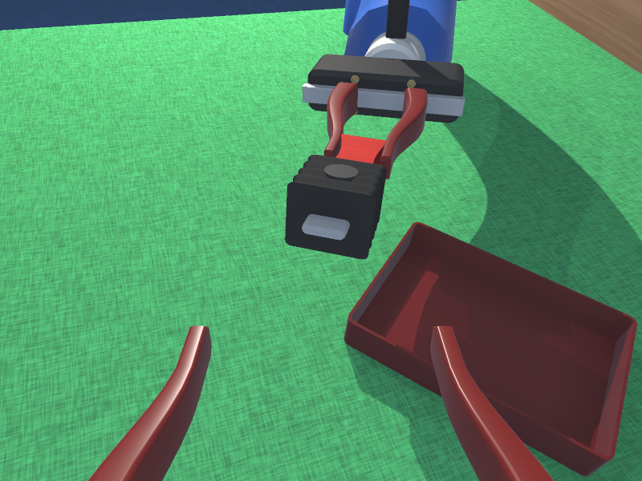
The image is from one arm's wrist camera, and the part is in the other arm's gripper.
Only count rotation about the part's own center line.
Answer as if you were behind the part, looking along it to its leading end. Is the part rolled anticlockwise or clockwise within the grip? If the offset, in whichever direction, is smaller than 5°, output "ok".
ok
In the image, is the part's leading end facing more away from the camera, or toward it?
Toward
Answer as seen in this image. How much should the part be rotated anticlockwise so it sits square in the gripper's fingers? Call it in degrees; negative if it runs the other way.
3
